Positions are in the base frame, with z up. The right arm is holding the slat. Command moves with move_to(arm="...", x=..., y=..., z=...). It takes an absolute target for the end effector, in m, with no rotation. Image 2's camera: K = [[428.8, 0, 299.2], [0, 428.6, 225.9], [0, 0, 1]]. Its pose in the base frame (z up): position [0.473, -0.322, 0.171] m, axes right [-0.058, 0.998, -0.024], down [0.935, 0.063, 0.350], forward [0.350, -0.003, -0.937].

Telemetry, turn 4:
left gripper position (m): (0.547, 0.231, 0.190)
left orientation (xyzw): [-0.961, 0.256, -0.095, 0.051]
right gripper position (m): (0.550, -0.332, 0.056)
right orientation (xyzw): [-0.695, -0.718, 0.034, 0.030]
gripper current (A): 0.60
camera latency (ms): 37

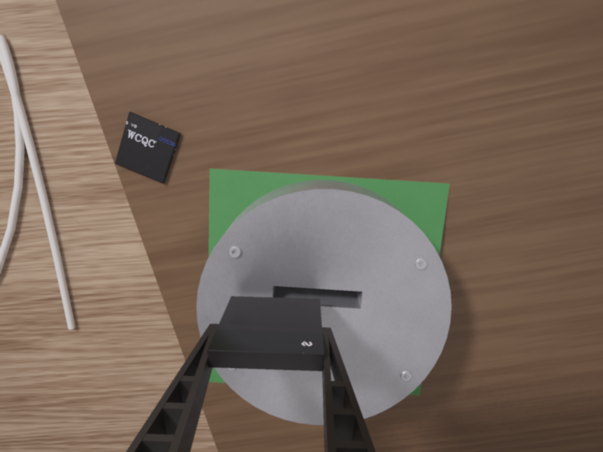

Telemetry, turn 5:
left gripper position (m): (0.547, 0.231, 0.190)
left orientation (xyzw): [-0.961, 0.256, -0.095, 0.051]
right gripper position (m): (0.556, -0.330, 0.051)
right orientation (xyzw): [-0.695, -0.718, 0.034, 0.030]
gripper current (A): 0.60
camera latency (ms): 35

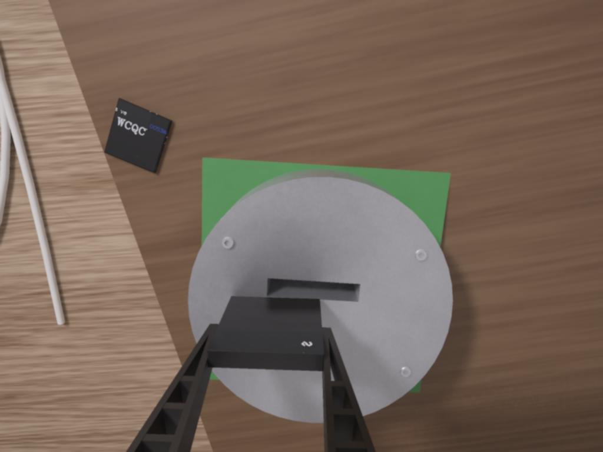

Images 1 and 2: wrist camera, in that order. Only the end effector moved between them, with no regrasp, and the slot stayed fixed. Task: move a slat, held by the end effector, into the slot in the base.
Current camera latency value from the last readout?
35 ms

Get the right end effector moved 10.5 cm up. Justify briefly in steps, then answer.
Now at (0.556, -0.330, 0.051)
Move by (0.000, 0.000, 0.105)
x: 0.556 + 0.000 = 0.556
y: -0.330 + 0.000 = -0.330
z: 0.051 + 0.105 = 0.156
Final answer: move_to(arm="right", x=0.556, y=-0.330, z=0.156)
